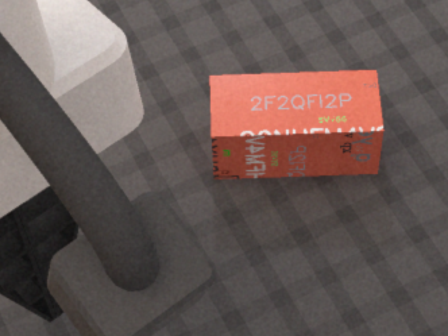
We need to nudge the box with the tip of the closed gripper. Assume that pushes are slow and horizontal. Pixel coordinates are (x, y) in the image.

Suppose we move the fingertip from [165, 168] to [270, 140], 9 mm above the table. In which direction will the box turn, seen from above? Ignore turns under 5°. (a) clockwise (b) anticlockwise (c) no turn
c
